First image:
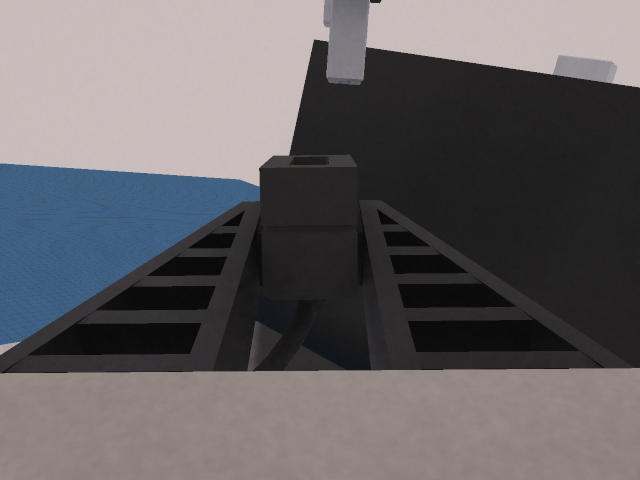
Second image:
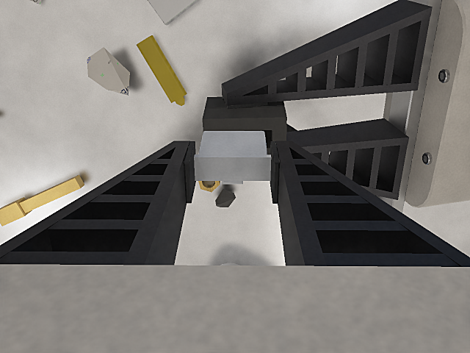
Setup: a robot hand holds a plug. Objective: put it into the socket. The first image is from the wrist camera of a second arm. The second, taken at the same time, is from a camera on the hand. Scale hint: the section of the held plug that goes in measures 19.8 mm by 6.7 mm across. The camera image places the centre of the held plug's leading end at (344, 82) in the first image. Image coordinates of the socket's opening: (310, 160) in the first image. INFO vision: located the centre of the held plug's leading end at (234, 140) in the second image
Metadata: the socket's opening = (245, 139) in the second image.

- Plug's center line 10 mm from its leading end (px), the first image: (348, 28)
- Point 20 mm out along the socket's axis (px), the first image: (308, 53)
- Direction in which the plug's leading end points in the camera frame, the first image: [-0.07, 0.97, 0.22]
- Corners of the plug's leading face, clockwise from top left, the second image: (203, 130), (264, 130), (264, 150), (203, 149)
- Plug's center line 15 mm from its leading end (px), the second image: (233, 158)
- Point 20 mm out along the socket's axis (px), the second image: (244, 166)
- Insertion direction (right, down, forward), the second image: [0.02, -0.50, 0.87]
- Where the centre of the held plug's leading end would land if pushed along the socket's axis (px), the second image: (235, 122)
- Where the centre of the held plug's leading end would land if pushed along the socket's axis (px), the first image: (344, 158)
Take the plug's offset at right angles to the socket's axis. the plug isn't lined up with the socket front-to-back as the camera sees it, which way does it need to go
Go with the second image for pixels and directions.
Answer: back, away from the camera
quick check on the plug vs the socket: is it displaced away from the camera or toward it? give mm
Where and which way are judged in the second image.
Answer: toward the camera, 7 mm
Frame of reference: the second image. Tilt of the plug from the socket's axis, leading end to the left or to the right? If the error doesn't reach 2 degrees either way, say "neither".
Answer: neither
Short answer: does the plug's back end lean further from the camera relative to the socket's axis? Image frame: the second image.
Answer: No
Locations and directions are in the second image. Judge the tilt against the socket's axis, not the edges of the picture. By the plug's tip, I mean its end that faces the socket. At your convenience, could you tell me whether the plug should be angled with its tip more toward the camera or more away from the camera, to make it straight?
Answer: Toward
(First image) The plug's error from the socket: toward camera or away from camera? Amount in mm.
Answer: Away from camera, 3 mm.
